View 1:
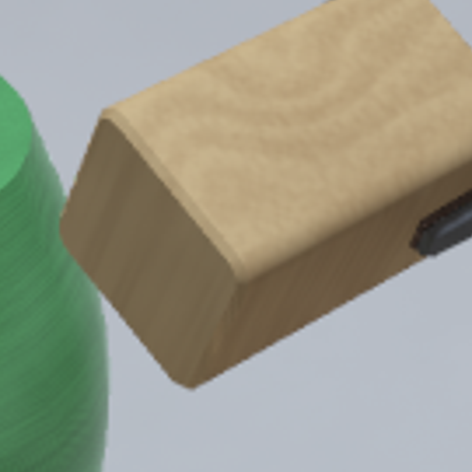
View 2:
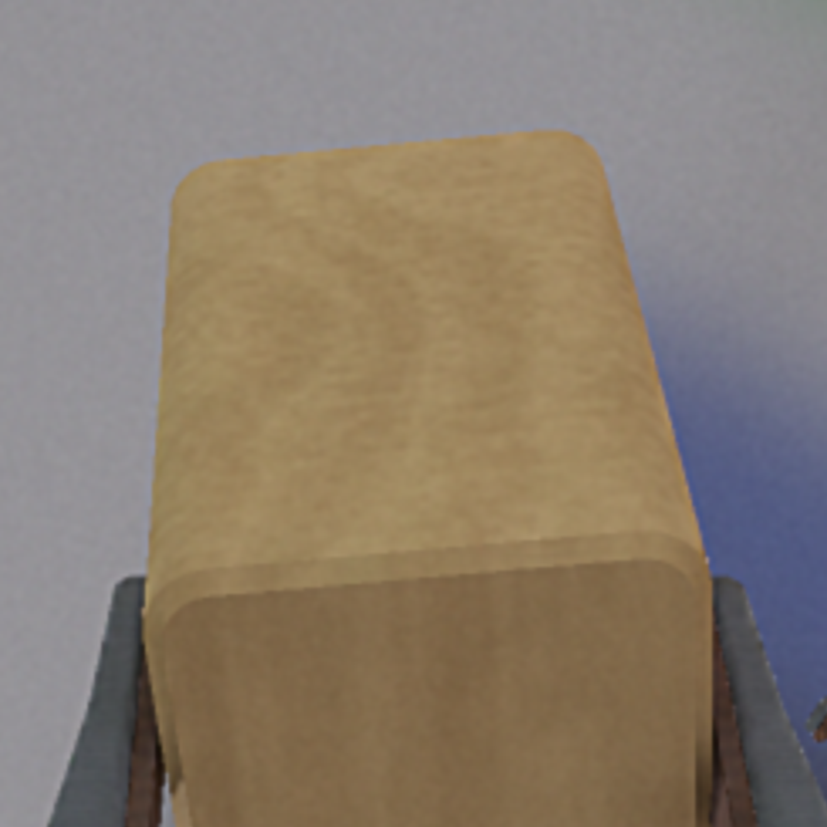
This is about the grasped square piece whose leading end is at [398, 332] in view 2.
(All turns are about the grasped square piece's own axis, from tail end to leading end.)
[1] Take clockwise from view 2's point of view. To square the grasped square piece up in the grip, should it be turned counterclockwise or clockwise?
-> Clockwise

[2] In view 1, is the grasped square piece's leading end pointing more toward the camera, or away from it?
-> Toward
